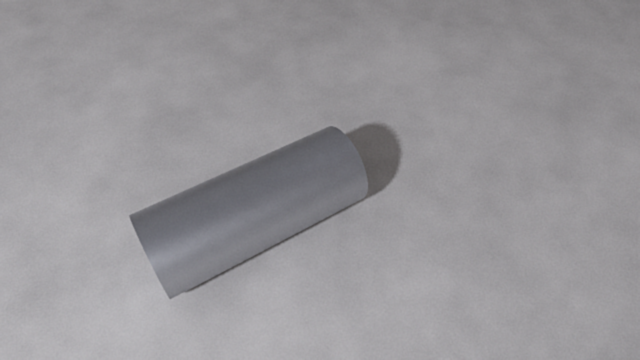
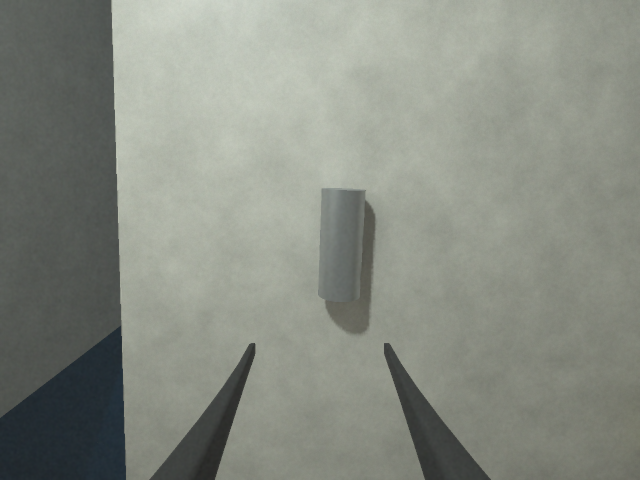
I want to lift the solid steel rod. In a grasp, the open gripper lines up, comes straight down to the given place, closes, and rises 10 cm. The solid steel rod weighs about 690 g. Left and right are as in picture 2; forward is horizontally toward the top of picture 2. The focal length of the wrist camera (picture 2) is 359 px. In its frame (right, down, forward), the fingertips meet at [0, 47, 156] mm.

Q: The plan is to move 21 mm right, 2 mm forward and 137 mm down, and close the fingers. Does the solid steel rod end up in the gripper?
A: No

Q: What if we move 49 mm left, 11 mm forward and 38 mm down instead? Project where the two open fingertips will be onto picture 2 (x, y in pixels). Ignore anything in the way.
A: [176, 295] and [281, 295]
